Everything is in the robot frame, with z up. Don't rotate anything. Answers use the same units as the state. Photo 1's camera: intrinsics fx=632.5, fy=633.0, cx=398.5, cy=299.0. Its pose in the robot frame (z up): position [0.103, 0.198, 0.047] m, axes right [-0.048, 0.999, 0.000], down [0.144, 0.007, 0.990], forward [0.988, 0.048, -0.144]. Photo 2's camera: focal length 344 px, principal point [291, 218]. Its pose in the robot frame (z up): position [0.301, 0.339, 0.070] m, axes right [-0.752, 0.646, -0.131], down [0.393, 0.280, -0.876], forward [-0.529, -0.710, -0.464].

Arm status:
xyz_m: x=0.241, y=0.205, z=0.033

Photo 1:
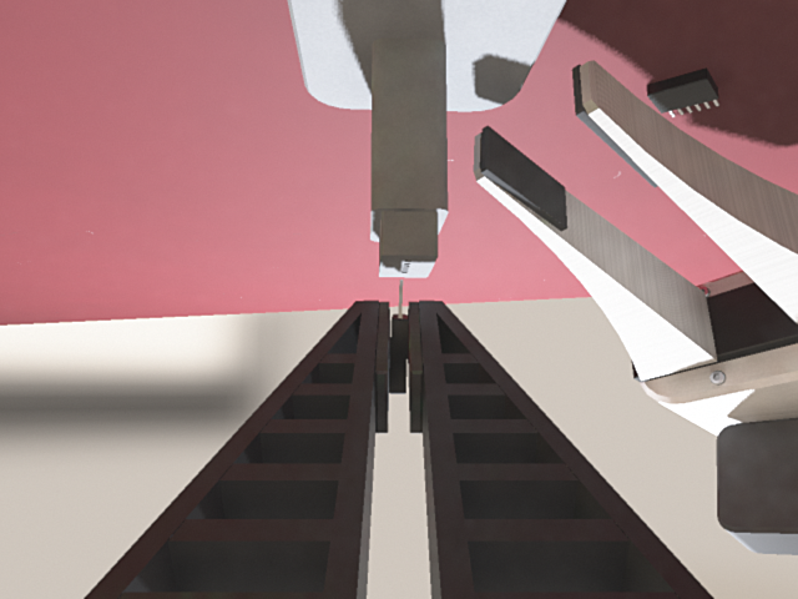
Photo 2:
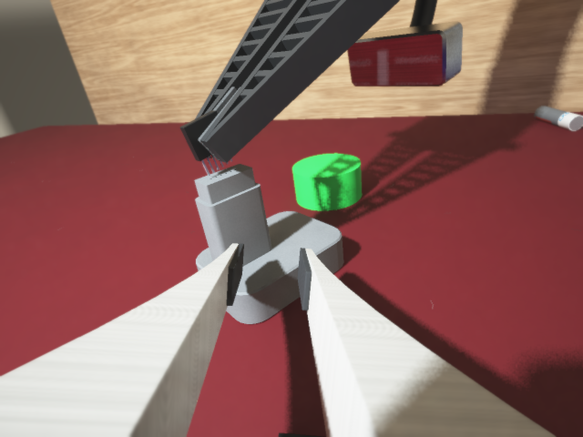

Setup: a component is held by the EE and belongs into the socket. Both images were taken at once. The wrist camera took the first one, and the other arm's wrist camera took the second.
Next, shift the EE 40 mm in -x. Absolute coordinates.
x=0.201, y=0.205, z=0.033
